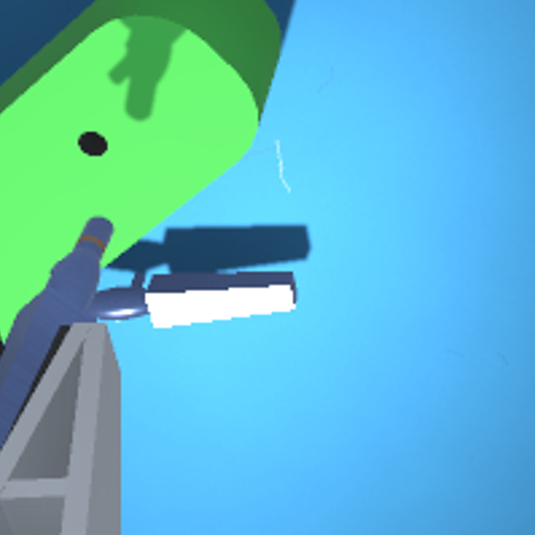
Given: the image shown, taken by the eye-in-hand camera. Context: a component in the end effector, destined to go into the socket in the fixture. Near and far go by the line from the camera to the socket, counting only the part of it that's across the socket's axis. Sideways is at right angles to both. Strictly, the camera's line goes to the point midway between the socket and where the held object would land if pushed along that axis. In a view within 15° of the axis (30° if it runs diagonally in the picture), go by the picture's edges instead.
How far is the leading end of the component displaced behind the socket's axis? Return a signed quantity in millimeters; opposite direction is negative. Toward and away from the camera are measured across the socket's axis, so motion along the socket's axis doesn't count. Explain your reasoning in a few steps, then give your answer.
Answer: Tip at (100, 226), socket at (92, 144)
Gap along the axis ≈ 15.3 mm
Pushed straight in, it lands at (126, 170)
Its miss has a component of 10.0 px away from the viewer
Scale that way ≈ 5.45 px/mm
Offset = 10.0 / 5.45 = 1.8 mm
=> 1.8

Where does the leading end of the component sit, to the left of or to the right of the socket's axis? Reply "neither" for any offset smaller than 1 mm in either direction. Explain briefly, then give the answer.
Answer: Tip at (100, 226), socket at (92, 144)
Gap along the axis ≈ 15.3 mm
Pushed straight in, it lands at (126, 170)
Its miss has a component of 42.5 px to the right
Scale that way ≈ 6.87 px/mm
Offset = 42.5 / 6.87 = 6.2 mm
=> Right

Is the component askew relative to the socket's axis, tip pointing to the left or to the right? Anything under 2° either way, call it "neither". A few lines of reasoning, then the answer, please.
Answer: Tip at (100, 226)
30 mm back along its center line: (32, 369)
If it were straight, that would be at (34, 367)
The difference has a component of 0.5 px to the left
At about 8.65 px/mm, that's 0.5 / 8.65 = 0.1 mm
Its rear end leans asin(0.1 / 30) = 0° that way
=> neither
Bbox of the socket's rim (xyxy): [79, 132, 106, 155]
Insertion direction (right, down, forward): [-0.02, -0.53, 0.85]
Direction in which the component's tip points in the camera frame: [-0.01, -0.54, 0.84]
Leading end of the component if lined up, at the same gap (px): (63, 198)
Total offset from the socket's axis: 6.5 mm
